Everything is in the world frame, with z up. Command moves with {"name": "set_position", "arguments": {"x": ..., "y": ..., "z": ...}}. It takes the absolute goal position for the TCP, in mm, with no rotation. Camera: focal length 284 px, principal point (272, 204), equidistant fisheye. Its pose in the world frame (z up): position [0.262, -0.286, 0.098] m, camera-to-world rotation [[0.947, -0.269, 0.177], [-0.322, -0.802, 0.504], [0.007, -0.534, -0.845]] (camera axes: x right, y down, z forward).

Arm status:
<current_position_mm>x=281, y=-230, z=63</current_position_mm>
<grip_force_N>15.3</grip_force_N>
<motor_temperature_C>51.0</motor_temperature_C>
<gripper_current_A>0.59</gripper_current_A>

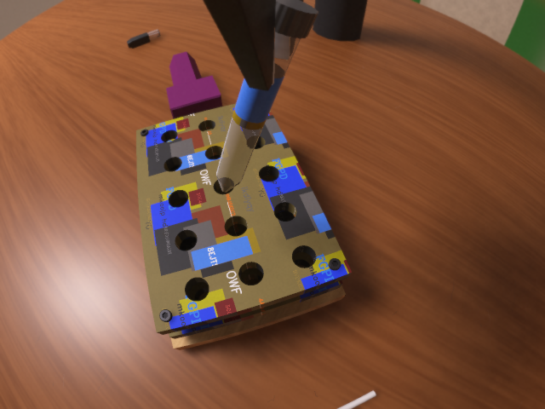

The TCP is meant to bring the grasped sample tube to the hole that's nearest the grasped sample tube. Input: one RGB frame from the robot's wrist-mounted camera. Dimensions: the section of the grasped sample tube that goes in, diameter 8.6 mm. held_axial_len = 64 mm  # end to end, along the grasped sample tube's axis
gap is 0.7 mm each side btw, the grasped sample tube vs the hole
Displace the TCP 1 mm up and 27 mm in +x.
{"name": "set_position", "arguments": {"x": 308, "y": -230, "z": 64}}
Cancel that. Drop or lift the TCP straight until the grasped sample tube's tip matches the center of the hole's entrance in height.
{"name": "set_position", "arguments": {"x": 281, "y": -230, "z": 35}}
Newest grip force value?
15.3 N
